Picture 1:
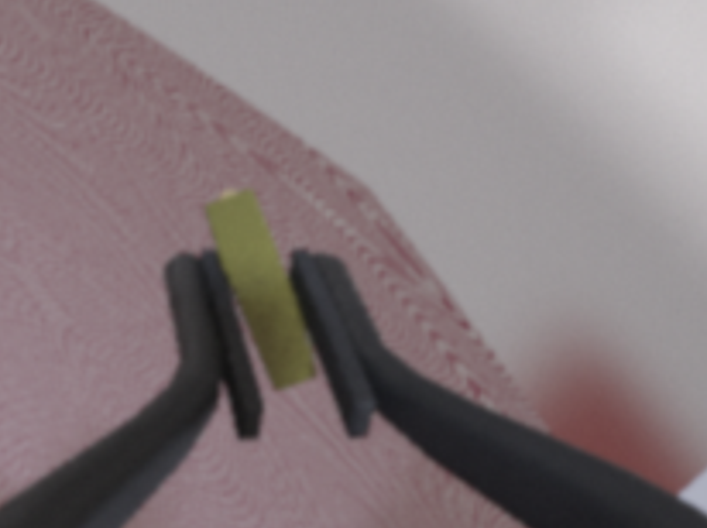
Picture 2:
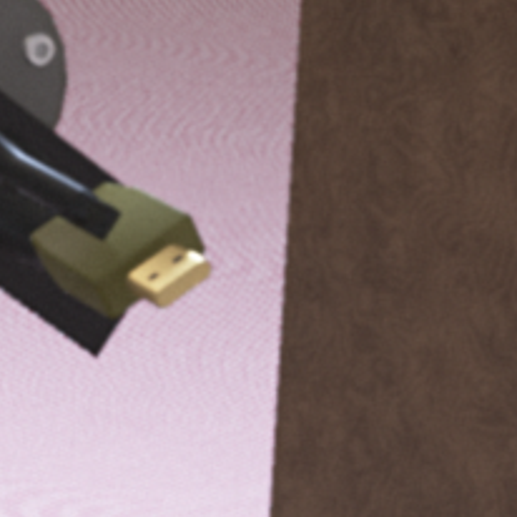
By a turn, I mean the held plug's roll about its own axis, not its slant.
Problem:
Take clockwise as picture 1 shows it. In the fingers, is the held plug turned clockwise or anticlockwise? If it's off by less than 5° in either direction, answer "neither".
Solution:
Anticlockwise
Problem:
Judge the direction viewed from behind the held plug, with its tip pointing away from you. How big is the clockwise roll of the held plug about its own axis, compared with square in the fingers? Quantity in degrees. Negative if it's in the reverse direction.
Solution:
-25
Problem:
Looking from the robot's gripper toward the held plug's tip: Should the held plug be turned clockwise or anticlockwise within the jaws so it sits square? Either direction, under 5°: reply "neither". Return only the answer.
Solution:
Clockwise
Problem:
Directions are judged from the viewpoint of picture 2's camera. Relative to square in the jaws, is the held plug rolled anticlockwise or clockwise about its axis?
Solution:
Clockwise
